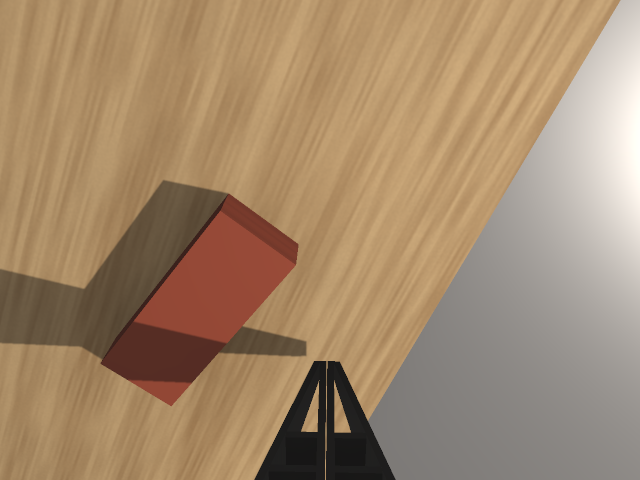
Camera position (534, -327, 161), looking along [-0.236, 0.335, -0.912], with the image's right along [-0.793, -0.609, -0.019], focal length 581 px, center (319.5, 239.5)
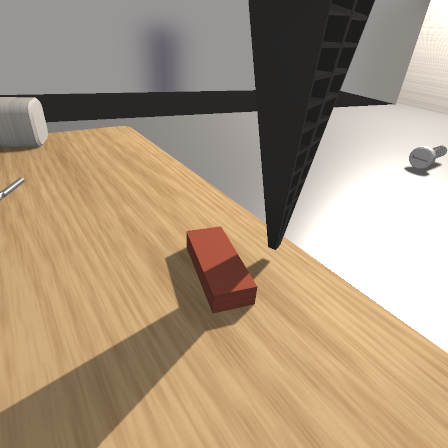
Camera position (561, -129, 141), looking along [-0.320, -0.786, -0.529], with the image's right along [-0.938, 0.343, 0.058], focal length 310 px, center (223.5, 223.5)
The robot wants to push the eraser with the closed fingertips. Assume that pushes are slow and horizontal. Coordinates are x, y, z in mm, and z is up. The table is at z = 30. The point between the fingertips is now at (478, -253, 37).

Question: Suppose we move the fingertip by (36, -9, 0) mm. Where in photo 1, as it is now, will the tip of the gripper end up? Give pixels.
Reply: (229, 267)

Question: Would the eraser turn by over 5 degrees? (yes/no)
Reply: yes
